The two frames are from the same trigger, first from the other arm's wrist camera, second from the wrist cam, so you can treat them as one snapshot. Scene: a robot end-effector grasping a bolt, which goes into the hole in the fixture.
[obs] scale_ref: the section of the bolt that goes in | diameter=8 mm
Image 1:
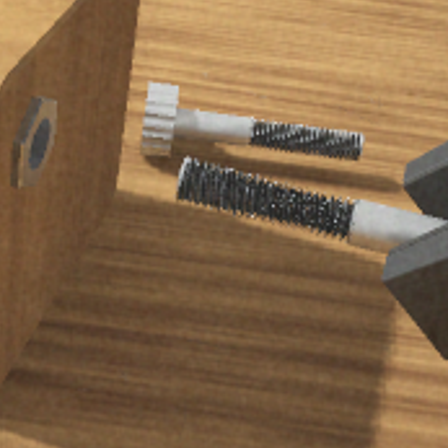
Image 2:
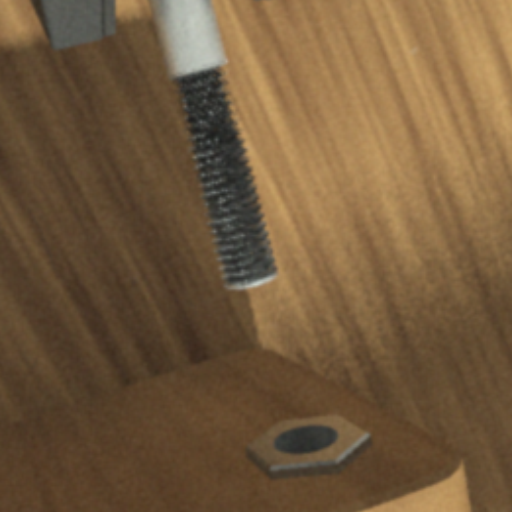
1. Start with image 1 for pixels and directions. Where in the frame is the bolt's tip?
[181, 178]
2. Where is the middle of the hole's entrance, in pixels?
[39, 144]
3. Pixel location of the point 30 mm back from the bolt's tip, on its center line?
[358, 223]
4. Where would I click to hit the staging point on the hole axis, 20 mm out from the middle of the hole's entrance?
[149, 175]
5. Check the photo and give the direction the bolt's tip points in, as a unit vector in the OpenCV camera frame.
[-0.95, -0.24, 0.20]
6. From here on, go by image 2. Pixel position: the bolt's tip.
[251, 280]
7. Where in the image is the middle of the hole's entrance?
[305, 439]
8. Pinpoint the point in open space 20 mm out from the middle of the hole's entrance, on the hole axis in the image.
[277, 309]
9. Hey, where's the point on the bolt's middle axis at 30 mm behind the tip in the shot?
[195, 62]
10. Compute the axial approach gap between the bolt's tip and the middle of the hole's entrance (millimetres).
24.8 mm
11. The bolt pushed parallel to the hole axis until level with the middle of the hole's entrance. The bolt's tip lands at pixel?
[286, 443]
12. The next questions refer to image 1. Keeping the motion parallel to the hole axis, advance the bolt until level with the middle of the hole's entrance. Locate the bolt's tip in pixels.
[45, 140]
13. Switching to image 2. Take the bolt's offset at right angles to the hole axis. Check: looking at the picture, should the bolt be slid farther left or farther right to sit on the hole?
Farther right
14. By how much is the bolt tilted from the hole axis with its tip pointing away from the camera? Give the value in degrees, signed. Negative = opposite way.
+1.0
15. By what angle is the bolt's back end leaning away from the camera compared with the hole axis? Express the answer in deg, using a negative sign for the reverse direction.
-1.0
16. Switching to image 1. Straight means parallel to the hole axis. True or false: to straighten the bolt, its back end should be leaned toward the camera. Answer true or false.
true
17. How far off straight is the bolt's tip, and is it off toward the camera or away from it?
1.5°, toward the camera
